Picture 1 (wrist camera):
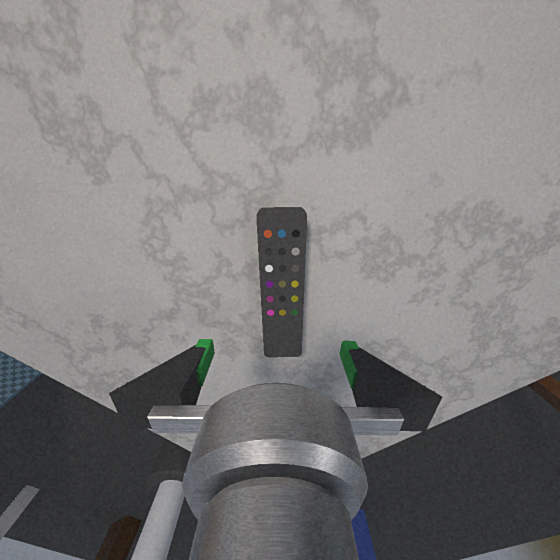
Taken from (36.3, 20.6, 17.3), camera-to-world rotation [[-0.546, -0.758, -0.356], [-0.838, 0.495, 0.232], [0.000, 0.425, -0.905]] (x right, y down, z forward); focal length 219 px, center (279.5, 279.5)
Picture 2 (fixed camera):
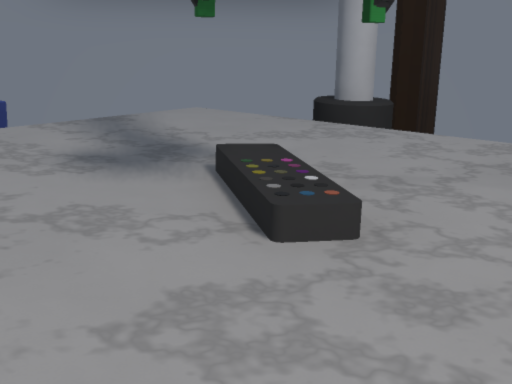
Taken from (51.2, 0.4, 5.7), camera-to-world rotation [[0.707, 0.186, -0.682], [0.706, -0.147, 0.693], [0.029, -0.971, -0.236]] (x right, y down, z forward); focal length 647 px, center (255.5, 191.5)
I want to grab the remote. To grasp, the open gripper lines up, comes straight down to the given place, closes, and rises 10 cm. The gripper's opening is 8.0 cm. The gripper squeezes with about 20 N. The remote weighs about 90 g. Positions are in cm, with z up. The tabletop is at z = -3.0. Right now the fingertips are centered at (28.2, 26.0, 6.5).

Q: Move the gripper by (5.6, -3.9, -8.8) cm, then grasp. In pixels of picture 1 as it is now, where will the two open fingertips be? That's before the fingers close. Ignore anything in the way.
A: (234, 213) and (326, 215)

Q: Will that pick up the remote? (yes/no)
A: yes

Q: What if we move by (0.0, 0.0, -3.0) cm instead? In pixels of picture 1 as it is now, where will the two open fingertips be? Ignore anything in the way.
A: (224, 318) and (330, 320)

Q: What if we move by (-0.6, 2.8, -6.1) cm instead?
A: (212, 317) and (299, 318)

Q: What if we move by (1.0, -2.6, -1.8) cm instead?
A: (241, 301) and (362, 303)

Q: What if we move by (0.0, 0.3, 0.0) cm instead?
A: (211, 348) and (336, 349)

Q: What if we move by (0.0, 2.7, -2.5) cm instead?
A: (196, 338) and (300, 339)

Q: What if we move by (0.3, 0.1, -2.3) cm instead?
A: (218, 322) and (328, 323)

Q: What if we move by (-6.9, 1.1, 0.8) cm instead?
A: (261, 423) and (371, 424)

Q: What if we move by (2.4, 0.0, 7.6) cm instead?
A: (85, 480) and (369, 482)
